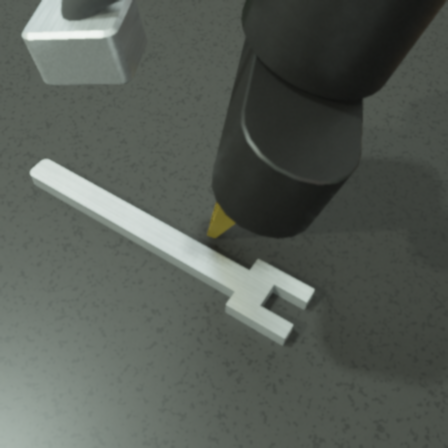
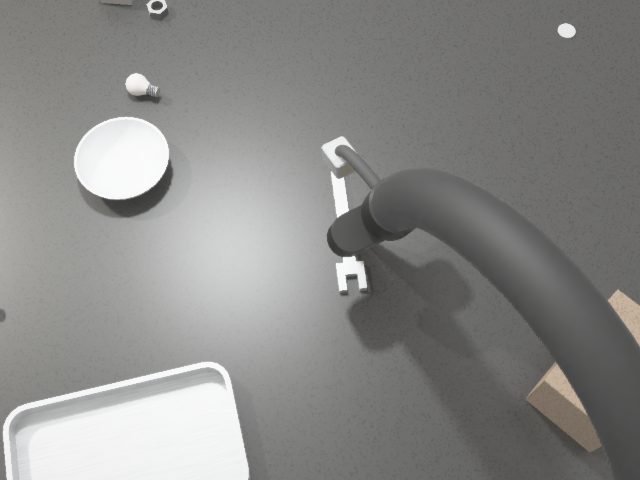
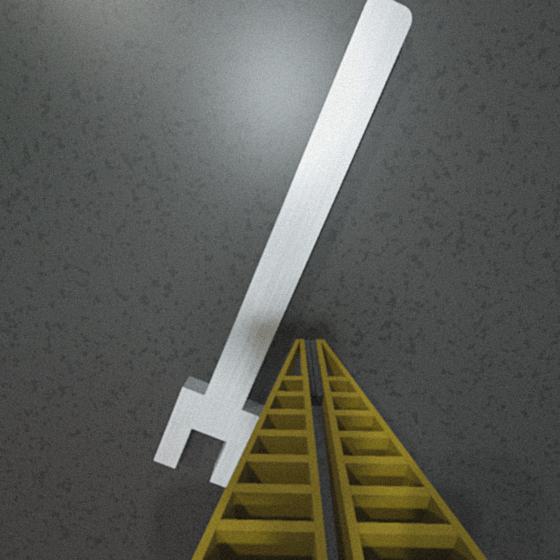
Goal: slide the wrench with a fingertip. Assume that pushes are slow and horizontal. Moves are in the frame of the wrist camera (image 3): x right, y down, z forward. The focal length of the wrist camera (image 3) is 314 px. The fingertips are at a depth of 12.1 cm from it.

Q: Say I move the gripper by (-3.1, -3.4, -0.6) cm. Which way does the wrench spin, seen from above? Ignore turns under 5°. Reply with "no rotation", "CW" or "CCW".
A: CW
